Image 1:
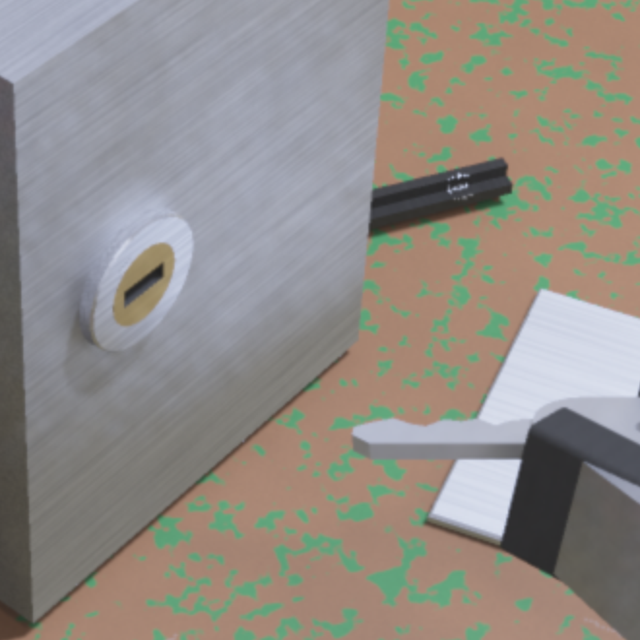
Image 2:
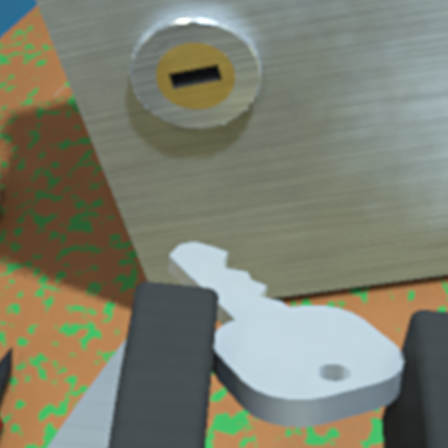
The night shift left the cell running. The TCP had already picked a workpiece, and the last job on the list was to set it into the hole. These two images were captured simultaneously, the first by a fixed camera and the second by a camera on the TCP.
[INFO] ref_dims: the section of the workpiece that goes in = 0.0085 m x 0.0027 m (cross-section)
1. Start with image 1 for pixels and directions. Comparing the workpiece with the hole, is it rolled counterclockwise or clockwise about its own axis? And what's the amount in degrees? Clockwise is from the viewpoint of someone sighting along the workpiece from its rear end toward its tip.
Clockwise, 18°

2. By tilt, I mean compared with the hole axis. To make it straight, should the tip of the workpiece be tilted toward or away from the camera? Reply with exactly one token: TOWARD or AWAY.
AWAY

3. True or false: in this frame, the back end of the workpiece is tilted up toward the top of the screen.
True

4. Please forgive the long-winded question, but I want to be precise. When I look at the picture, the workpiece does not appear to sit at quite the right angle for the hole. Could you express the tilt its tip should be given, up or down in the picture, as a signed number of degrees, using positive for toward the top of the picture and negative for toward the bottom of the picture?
+31°

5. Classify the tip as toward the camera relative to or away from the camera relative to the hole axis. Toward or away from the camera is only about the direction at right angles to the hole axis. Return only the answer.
Away

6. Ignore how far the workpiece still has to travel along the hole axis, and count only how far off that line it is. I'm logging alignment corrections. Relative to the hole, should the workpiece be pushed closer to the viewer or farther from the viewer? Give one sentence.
It should be pushed closer to the viewer.
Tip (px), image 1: [353, 438]
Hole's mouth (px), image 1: [144, 284]
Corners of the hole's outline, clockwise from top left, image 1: [124, 291], [164, 260], [163, 277], [124, 308]
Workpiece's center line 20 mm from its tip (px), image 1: [488, 438]
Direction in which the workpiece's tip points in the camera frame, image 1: [-0.98, 0.02, 0.18]
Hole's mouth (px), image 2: [195, 76]
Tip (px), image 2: [187, 251]
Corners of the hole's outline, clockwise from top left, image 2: [168, 73], [217, 64], [222, 80], [173, 89]
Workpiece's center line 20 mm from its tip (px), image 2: [245, 305]
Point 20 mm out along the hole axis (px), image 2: [188, 141]
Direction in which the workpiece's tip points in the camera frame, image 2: [-0.41, -0.44, 0.80]
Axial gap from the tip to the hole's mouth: 41.4 mm
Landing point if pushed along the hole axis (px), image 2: [201, 100]
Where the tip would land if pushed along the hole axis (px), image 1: [142, 310]

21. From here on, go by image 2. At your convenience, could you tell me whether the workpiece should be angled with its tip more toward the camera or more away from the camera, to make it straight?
Toward
